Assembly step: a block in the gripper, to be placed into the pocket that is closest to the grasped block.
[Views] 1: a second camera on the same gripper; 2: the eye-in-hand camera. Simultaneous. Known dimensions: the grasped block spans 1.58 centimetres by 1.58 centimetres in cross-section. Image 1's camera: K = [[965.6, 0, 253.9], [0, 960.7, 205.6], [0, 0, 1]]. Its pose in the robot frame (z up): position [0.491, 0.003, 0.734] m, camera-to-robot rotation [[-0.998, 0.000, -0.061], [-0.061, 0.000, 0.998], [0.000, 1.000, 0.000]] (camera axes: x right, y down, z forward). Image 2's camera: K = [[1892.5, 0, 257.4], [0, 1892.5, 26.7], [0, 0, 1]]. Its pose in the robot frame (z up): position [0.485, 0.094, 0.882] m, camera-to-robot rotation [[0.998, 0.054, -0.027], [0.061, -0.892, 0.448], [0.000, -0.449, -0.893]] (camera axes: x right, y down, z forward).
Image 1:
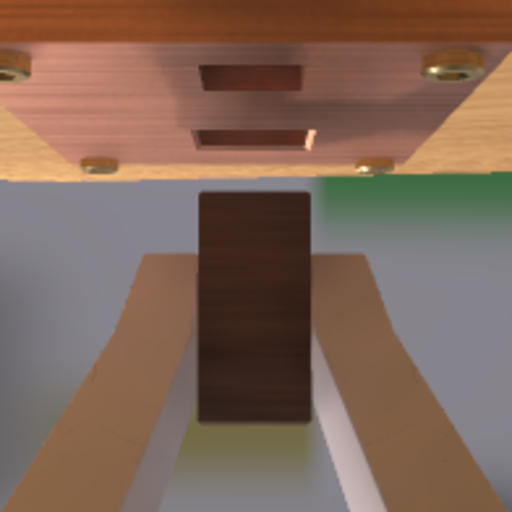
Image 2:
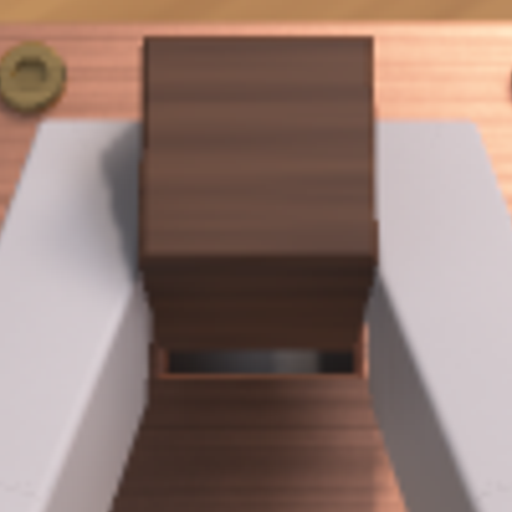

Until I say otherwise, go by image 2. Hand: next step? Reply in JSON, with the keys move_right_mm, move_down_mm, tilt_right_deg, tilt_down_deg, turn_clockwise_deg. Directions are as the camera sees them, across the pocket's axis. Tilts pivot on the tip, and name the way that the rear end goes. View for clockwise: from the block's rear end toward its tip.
{"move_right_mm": 0.2, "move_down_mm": -0.2, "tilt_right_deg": 0, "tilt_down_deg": 0, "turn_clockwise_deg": 0}
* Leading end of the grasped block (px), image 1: x=254, y=197
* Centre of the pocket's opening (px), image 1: x=253, y=140
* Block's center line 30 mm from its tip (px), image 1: x=254, y=400
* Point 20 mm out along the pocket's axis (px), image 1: x=252, y=273
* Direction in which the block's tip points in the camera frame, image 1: [0.00, -0.99, 0.12]
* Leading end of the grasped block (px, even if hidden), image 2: x=257, y=256
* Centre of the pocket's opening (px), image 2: x=260, y=276
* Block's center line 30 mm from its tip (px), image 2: x=257, y=156
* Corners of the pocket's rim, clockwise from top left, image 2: x=167, y=185, x=352, y=185, x=356, y=371, x=164, y=371
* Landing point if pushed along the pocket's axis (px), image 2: x=257, y=279
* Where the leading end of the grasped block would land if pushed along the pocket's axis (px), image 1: x=254, y=140
